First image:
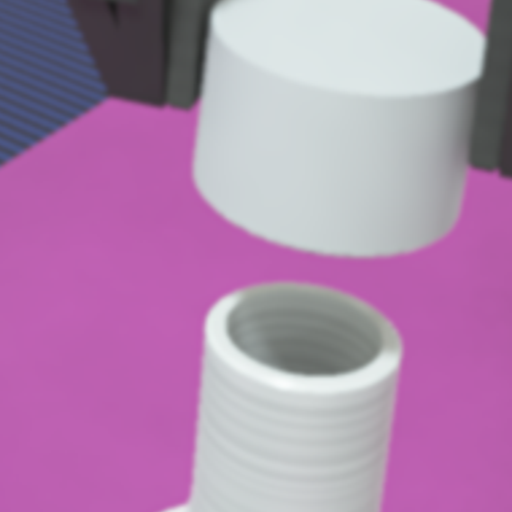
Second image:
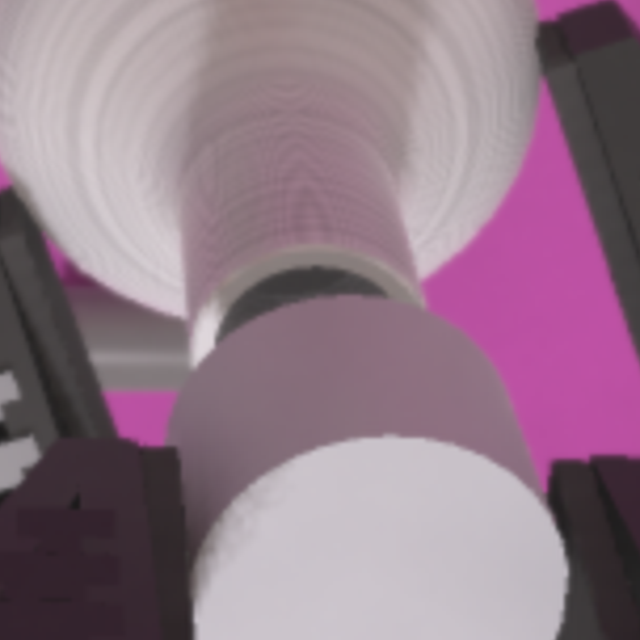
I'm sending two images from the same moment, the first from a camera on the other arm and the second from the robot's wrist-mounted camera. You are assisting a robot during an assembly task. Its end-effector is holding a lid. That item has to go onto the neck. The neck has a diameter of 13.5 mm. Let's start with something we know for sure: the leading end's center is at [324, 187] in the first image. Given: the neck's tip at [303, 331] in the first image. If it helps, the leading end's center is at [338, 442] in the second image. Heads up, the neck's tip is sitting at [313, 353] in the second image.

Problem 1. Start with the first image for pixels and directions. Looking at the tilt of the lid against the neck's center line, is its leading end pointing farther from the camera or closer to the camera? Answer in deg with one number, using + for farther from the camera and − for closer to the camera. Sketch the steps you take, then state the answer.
Leading end at [324, 187]
10 mm back along its center line: [345, 57]
If it were straight, that would be at [339, 54]
The difference has a component of 1.6 px closer to the camera
At about 5.86 px/mm, that's 1.6 / 5.86 = 0.3 mm
Its back end leans asin(0.3 / 10) = 2° that way, so its leading end points farther from the camera
Answer: 2
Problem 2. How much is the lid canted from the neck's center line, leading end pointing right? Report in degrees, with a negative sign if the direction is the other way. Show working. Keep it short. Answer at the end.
Leading end at [324, 187]
10 mm back along its center line: [345, 57]
If it were straight, that would be at [339, 54]
The difference has a component of 6.5 px right
At about 15.35 px/mm, that's 6.5 / 15.35 = 0.4 mm
Its back end leans asin(0.4 / 10) = 2° that way, so its leading end points left
Answer: -2
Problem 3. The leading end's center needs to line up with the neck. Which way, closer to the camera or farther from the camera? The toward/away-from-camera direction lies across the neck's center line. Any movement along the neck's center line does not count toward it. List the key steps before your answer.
The first image: leading end at [324, 187], neck at [303, 331]
The second image: leading end at [338, 442], neck at [313, 353]
Let g be the gap along the axis, d the offset away from the first image's camera, and s the offset to the right in the first image
s ≈ 0.4 mm
In the first image it looks 9.9 mm out along the axis: 0.85 g + 0.53 d = 9.9
In the second image it looks 4.6 mm out along the axis: 0.56 g - 0.83 d + 0.04 s = 4.6
Solving: g = 10.6 mm, d = 1.6 mm
Answer: closer
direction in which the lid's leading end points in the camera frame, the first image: [-0.06, 0.91, 0.40]
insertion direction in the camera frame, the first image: [-0.03, 0.93, 0.37]
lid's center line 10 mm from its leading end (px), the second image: [371, 571]
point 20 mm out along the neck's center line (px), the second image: [356, 589]
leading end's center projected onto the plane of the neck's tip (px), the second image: [316, 326]
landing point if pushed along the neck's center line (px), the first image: [309, 319]
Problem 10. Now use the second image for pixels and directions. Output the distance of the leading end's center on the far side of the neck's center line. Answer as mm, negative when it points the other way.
-1.7
